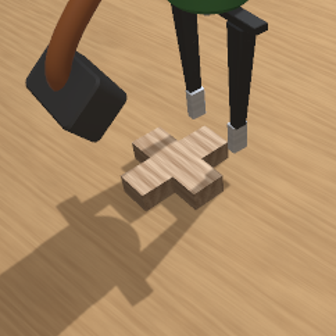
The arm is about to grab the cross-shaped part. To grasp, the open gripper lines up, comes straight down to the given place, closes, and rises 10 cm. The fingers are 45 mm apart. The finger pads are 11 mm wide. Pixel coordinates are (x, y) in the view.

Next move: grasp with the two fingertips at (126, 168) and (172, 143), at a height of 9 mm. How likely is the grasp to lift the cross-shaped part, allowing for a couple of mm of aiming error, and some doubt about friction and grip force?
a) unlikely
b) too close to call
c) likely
b
